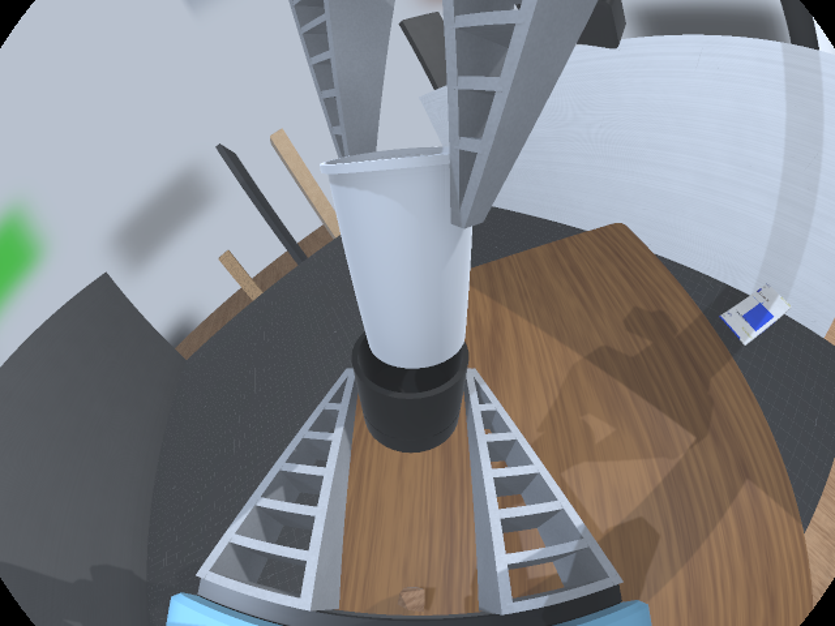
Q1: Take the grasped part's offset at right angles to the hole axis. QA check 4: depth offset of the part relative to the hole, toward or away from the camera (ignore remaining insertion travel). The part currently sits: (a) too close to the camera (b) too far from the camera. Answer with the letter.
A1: b
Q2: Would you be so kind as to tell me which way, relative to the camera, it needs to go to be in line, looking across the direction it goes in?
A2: Toward the camera
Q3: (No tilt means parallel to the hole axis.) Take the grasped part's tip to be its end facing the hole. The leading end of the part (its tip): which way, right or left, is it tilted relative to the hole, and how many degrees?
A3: Right, 4°
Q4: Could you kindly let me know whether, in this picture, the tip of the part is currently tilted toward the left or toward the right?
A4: The tip is tilted toward the right.
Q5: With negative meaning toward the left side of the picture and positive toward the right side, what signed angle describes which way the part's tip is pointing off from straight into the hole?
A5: +4°
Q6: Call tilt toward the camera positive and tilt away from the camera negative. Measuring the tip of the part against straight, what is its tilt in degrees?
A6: +4°
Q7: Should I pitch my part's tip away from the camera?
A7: Yes.
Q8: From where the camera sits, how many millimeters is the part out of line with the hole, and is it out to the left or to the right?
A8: 2.1 mm, to the right
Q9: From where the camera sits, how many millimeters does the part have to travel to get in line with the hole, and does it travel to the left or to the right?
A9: 2.1 mm, to the left
